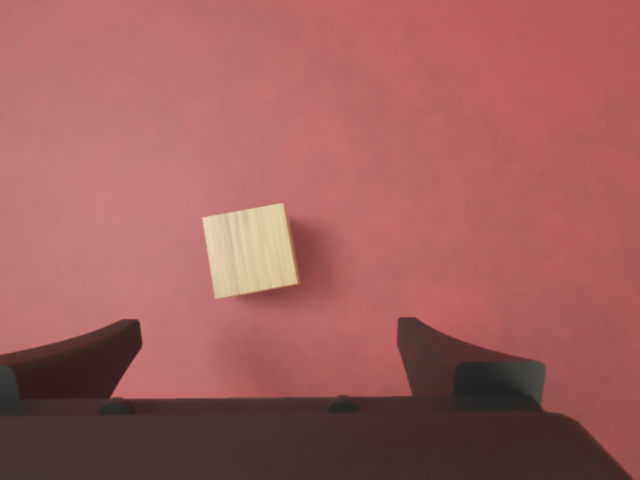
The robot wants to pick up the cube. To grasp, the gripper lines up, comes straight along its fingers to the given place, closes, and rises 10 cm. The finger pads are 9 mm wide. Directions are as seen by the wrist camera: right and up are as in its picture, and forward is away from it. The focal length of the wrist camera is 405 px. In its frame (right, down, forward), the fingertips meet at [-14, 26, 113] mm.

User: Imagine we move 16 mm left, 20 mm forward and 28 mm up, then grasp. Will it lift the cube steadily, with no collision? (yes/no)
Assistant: yes
